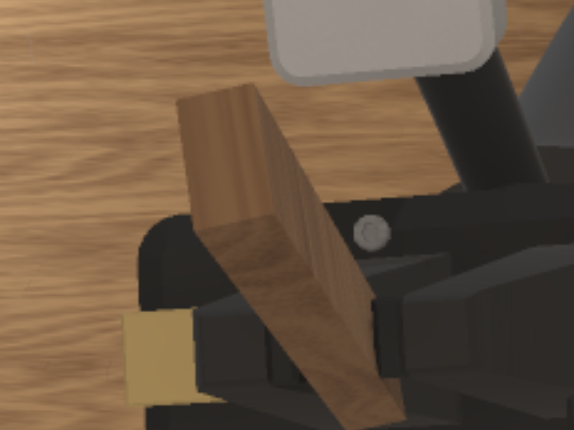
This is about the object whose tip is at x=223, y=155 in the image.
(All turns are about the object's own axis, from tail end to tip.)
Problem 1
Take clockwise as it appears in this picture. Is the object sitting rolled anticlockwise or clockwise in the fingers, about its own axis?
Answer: anticlockwise
